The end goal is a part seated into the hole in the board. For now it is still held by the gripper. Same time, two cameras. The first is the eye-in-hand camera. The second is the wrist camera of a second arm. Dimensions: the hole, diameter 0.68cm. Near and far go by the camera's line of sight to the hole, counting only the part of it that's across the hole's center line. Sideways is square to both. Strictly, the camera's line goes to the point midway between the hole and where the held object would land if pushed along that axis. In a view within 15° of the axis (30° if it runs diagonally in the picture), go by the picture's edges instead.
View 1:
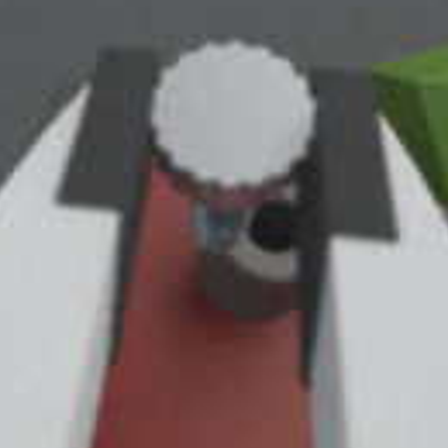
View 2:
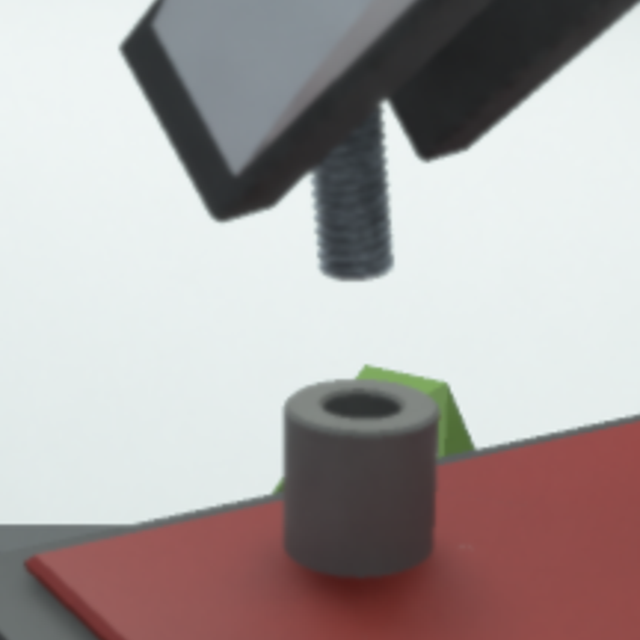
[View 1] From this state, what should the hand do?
Swing the part's rear end 6 deg to the right, pivoting on its tip. Shift the part 5.5 mm to the right and 10.8 mm further from the camera. Then guide it straight in.
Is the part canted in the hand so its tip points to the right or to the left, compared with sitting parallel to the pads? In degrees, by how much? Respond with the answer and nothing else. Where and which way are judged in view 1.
0 deg
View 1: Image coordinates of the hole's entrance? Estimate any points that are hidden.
(275, 224)
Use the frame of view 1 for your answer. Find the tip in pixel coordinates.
(217, 225)
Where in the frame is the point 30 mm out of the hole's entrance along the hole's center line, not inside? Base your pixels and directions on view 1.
(340, 99)
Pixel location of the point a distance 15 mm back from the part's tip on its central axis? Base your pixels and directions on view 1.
(226, 156)
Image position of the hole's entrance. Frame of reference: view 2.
(362, 403)
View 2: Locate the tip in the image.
(356, 268)
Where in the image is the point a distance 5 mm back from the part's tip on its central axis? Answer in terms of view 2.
(351, 207)
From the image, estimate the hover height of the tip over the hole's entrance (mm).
15.9
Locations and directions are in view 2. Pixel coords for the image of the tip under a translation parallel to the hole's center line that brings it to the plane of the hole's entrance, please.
(352, 456)
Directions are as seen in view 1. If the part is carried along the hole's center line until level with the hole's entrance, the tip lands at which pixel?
(193, 282)
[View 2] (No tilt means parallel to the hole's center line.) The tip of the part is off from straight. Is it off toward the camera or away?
away
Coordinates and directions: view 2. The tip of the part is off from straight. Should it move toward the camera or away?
toward
